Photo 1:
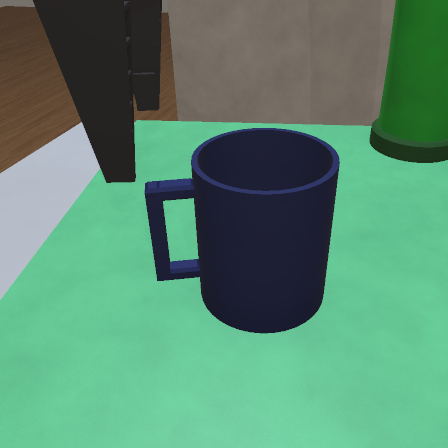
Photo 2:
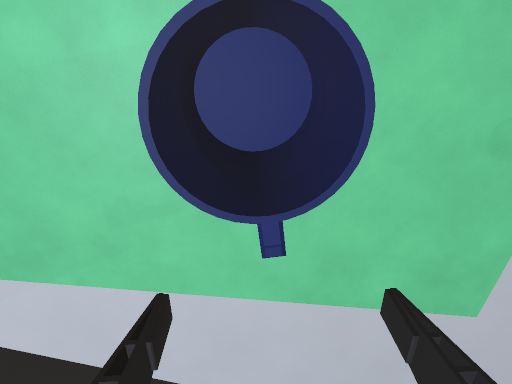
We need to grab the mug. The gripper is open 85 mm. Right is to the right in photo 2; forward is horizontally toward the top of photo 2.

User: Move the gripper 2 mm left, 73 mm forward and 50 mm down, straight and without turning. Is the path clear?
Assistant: No
